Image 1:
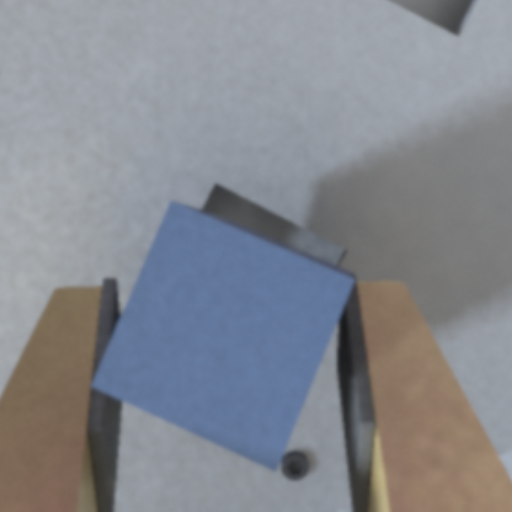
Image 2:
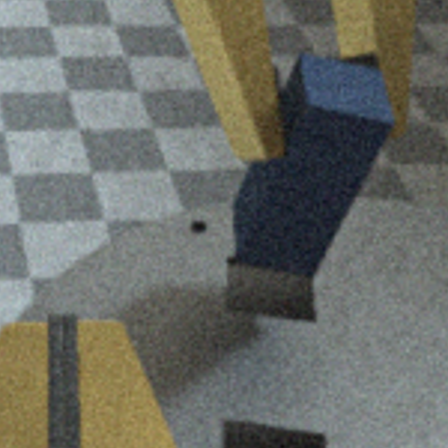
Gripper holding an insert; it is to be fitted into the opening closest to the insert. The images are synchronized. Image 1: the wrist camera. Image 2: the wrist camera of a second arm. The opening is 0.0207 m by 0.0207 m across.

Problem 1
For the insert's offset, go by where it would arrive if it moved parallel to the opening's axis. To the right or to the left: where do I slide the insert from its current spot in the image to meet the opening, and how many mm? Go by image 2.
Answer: To the right, 1.8 mm
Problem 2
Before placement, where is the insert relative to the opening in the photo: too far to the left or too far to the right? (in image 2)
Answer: It's too far to the left.
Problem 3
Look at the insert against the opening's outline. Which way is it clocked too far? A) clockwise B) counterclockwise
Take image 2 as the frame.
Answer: B
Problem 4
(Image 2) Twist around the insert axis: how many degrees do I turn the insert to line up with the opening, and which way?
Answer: 5°, clockwise
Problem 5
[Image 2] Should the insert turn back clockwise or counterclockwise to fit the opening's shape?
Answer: clockwise
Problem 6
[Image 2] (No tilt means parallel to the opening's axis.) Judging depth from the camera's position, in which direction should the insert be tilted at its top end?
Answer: Away from the camera's position
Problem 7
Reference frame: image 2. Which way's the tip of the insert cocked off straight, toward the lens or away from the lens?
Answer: Away
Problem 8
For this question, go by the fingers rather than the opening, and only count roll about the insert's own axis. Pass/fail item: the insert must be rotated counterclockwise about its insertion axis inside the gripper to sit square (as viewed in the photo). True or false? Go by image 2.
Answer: True
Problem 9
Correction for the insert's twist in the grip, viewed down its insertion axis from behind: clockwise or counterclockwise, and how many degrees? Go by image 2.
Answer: Counterclockwise 24°
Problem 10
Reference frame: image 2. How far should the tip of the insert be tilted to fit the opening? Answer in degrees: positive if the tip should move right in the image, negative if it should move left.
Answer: +11°
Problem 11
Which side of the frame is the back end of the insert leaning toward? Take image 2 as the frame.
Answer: Right
